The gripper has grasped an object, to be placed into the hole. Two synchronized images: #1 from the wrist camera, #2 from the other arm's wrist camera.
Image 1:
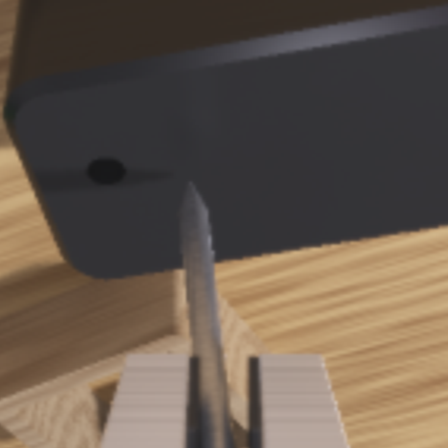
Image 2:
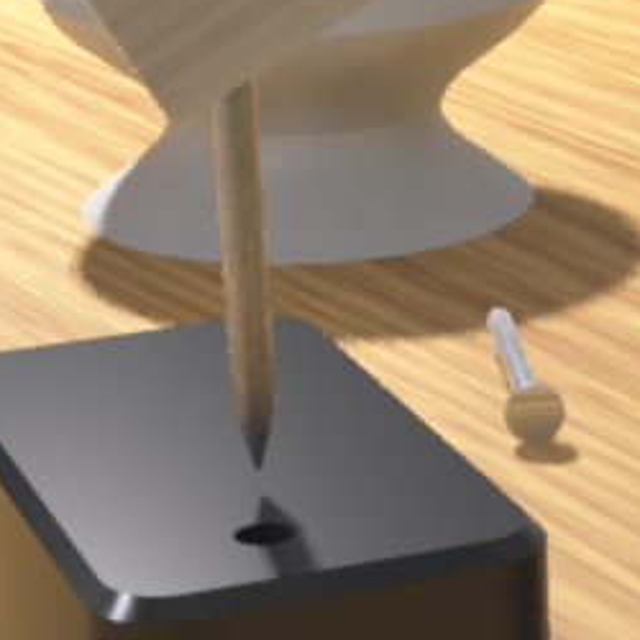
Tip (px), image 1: (189, 182)
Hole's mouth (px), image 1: (106, 171)
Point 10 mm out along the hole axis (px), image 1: (103, 231)
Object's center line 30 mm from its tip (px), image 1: (211, 384)
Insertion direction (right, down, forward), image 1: [-0.04, -0.66, 0.75]
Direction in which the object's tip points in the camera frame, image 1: [-0.10, -0.66, 0.75]
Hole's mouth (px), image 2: (264, 534)
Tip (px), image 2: (258, 468)
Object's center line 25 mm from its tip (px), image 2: (238, 158)
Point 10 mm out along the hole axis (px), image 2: (255, 412)
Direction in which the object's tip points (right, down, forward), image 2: [0.02, 0.94, 0.35]
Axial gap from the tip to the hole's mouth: 1.6 mm
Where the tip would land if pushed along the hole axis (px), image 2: (259, 487)
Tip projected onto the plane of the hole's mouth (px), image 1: (189, 173)
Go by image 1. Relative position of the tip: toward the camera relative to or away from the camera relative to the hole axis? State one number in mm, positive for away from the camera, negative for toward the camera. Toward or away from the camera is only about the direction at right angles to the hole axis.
+0.3
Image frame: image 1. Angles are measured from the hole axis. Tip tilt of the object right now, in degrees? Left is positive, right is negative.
+3°
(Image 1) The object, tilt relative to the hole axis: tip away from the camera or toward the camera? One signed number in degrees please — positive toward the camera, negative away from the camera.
0
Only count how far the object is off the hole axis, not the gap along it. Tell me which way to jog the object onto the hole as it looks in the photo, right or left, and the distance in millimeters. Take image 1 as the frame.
Left, 10.3 millimeters
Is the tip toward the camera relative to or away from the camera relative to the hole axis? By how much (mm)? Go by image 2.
Away, 10.3 mm
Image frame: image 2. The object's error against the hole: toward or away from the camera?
Away
